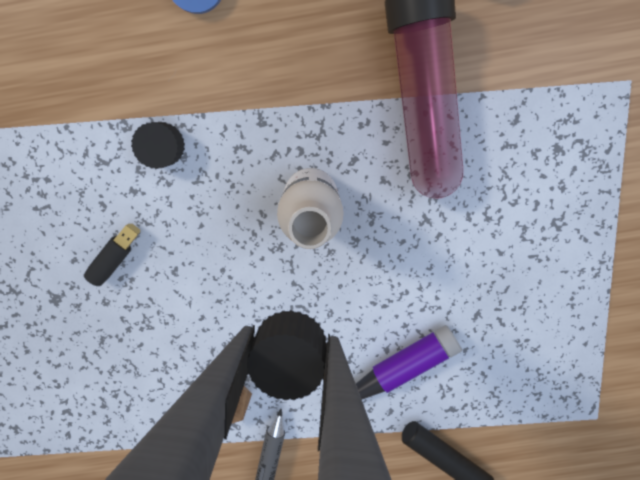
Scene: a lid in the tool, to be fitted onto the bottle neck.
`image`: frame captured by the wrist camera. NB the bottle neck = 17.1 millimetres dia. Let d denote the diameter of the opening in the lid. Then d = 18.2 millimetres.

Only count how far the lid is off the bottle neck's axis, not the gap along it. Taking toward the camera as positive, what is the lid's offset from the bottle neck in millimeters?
-30.9 mm
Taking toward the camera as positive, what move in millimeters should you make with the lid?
30.9 mm
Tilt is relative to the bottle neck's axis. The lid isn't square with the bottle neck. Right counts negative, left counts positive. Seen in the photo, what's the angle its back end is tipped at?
4°
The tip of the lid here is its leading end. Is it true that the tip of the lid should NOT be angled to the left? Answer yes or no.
no
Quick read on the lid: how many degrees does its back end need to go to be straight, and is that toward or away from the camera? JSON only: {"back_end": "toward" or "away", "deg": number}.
{"back_end": "toward", "deg": 6}
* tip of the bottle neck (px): (309, 228)
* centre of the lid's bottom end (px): (291, 341)
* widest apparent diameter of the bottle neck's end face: 44 px
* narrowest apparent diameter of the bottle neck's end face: 42 px
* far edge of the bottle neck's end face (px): (308, 249)
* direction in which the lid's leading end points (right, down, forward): [0.07, -0.35, 0.93]
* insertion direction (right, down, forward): [0.00, -0.26, 0.97]
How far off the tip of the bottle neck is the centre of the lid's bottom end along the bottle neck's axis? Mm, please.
Unclear from nearly end-on: about 31 to 50 mm. A side view would settle it.
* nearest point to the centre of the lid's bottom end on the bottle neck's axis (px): (309, 254)
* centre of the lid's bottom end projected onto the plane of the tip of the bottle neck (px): (295, 301)
